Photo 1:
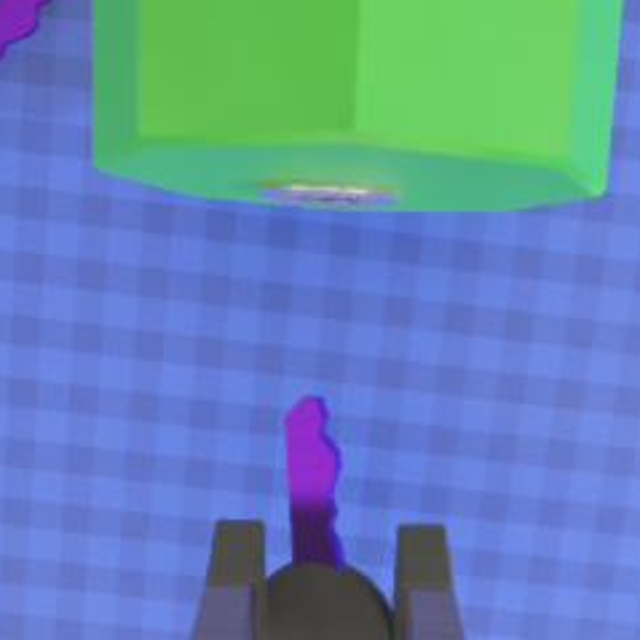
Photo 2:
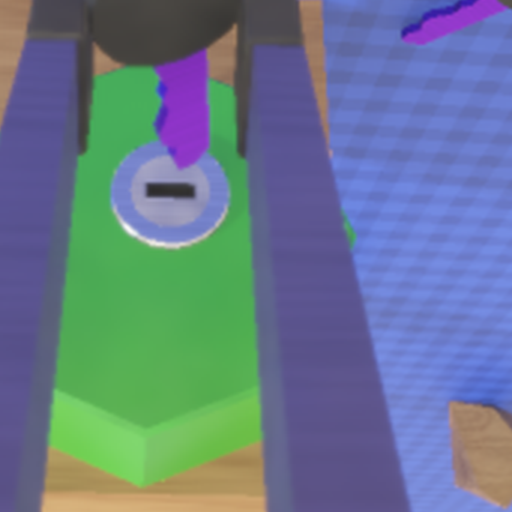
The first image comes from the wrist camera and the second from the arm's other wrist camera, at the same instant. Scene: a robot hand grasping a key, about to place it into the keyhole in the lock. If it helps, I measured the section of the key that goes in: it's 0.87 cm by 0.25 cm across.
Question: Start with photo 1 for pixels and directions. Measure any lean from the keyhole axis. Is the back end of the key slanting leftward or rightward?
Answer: It slants rightward.
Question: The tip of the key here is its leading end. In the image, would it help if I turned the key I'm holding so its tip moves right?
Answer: Yes
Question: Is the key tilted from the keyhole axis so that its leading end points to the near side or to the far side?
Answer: near side
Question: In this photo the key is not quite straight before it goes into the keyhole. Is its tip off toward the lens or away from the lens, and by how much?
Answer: Toward the lens, 9°
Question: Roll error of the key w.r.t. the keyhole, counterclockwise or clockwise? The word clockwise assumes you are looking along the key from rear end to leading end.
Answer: counterclockwise
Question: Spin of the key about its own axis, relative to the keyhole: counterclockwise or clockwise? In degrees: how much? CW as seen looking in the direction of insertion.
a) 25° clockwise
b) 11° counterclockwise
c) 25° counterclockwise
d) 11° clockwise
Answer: c
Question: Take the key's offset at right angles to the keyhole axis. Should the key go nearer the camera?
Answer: No
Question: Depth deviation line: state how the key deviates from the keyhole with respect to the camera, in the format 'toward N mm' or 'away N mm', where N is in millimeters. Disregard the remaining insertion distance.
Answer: toward 10 mm
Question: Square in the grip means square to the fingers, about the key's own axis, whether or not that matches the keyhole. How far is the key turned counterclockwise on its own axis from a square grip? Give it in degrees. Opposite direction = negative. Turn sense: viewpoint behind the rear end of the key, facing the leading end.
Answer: 25
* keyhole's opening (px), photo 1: (328, 199)
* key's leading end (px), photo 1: (311, 397)
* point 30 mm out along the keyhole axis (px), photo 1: (320, 395)
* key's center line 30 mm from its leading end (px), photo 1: (320, 581)
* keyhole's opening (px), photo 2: (170, 190)
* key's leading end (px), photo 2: (183, 161)
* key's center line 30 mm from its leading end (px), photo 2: (175, 35)
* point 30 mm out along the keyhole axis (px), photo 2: (176, 108)
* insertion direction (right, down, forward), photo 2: [-0.05, 0.54, 0.84]
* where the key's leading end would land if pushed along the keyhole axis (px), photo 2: (176, 239)
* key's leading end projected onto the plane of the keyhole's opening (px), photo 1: (319, 190)
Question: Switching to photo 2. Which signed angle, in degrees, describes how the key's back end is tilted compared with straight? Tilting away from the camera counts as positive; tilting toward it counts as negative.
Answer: +9°
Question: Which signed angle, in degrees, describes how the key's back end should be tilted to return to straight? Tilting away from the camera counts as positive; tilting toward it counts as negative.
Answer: -9°
